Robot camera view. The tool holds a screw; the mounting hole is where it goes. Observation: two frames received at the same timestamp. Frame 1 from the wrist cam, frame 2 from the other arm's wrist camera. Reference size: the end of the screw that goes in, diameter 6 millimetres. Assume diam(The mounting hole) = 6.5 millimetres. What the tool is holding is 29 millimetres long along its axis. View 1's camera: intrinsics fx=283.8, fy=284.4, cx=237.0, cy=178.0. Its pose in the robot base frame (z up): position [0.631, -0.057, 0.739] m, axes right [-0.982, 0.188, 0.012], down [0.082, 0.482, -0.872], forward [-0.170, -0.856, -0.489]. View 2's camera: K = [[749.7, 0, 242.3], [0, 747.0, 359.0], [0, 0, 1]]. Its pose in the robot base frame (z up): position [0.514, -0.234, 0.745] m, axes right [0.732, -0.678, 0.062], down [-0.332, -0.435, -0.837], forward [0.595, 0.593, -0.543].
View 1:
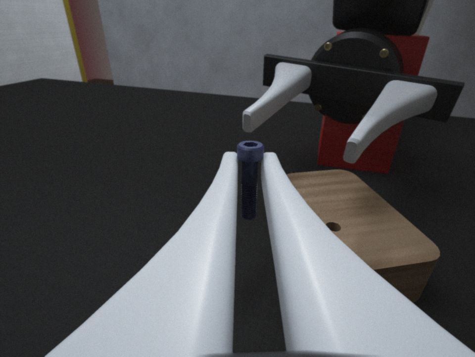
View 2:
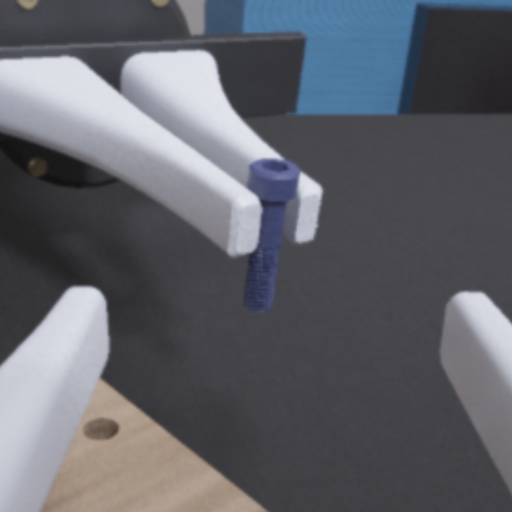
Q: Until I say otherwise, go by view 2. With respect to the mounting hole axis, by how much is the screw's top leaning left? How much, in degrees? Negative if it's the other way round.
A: -2
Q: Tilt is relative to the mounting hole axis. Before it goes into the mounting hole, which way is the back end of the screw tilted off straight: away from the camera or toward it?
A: The back end is tilted 3° toward the camera.
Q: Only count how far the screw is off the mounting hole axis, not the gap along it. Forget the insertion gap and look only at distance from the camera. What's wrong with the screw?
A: Too far from the camera.
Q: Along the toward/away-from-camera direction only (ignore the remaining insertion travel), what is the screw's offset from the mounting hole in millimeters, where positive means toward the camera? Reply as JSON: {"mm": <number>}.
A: {"mm": -26}
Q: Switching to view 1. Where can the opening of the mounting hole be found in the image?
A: (333, 226)
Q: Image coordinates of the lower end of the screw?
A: (248, 216)
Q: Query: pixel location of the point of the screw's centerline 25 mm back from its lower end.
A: (250, 155)
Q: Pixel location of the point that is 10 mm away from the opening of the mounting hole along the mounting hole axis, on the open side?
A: (337, 207)
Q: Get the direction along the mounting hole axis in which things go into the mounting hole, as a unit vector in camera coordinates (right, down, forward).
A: [-0.01, 0.87, 0.49]
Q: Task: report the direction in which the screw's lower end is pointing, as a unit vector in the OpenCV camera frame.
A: [-0.01, 0.90, 0.44]
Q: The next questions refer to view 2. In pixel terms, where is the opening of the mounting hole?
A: (101, 428)
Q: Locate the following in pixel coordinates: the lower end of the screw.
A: (257, 305)
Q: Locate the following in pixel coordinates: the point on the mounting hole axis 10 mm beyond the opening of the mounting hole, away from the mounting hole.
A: (98, 382)
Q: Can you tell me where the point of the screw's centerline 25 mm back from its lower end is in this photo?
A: (272, 187)
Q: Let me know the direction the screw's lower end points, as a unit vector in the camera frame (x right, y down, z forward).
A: [-0.10, 0.81, 0.58]
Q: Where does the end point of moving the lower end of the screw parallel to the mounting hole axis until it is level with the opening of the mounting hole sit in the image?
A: (253, 354)
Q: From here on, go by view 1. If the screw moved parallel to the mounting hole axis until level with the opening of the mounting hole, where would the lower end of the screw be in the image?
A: (247, 239)
